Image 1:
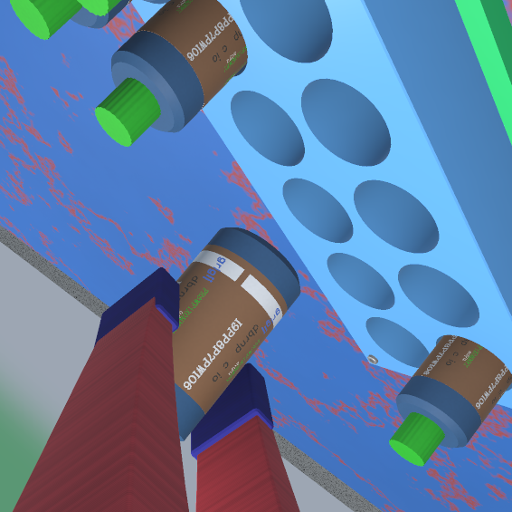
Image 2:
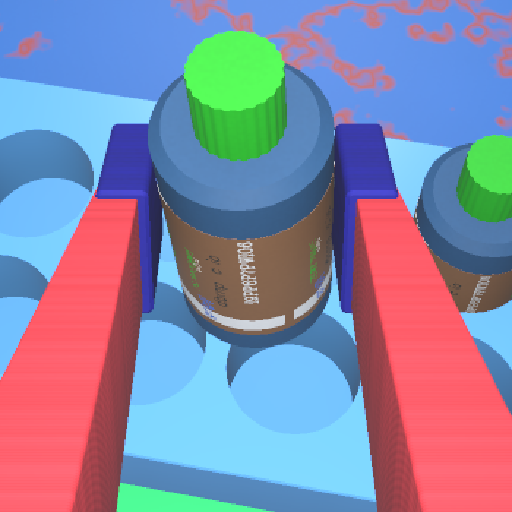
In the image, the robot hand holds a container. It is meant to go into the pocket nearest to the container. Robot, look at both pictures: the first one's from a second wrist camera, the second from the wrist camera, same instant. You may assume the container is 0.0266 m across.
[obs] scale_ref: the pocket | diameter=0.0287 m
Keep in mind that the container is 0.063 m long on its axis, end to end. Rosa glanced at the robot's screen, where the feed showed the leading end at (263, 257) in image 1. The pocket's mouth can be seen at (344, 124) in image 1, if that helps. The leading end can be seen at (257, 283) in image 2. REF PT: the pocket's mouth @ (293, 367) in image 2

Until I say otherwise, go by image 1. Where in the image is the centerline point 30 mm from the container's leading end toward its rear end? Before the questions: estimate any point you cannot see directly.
(190, 346)

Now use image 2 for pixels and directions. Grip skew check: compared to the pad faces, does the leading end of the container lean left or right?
right

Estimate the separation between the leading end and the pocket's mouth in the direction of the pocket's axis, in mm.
42.3 mm

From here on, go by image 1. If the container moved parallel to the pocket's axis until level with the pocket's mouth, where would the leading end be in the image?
(359, 148)

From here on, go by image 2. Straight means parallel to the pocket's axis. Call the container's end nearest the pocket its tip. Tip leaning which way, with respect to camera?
Toward the camera.

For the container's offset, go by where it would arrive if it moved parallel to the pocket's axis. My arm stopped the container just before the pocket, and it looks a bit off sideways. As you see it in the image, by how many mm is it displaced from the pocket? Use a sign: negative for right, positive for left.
+8.1 mm

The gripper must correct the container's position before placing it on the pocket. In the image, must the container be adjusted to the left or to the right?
To the right

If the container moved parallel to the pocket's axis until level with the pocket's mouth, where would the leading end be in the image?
(255, 365)

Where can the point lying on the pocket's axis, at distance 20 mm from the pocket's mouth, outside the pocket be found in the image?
(297, 332)

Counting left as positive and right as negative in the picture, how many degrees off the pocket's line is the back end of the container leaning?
3.4°

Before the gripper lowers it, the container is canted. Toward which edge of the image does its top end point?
Left

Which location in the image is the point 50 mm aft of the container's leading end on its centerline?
(240, 126)

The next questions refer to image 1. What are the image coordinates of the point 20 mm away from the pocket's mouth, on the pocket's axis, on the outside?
(298, 175)

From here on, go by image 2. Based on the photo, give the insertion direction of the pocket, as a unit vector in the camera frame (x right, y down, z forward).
[0.00, 0.50, 0.87]

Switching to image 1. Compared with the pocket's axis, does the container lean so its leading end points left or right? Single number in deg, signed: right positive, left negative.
-2.3
